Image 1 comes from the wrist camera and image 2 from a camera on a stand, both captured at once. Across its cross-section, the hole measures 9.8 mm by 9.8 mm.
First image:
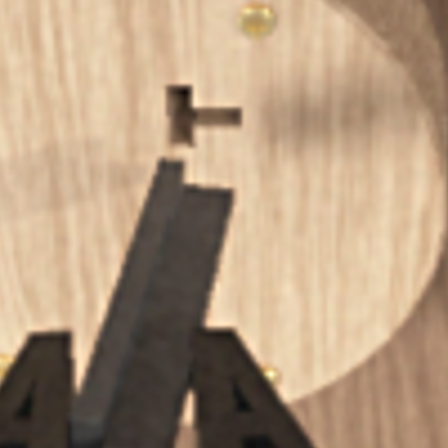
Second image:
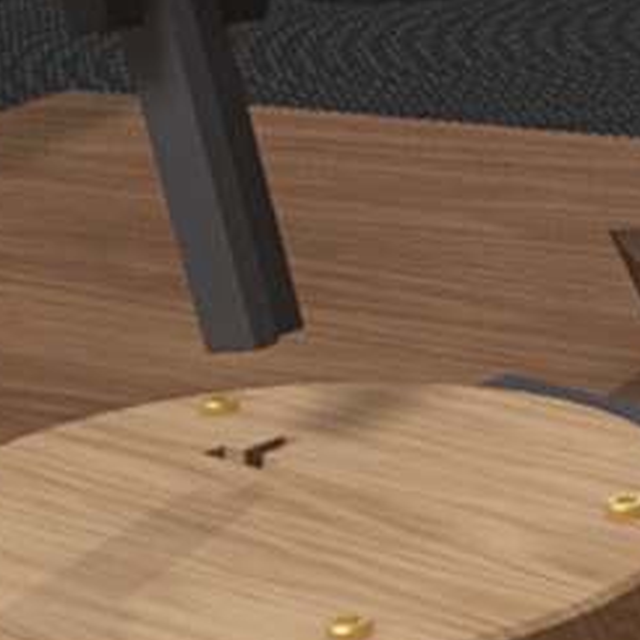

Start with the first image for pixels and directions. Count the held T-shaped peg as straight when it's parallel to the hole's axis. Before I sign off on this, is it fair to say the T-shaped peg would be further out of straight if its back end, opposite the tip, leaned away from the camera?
No
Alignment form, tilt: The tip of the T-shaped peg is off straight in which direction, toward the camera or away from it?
The tip is off straight by 12° away from the camera.
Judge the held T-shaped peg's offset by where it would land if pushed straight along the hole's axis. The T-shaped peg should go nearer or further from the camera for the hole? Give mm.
Nearer, 1.9 mm.
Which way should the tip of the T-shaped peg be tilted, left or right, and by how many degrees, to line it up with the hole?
Left, 4 degrees
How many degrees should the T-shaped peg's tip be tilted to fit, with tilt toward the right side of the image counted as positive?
-4°
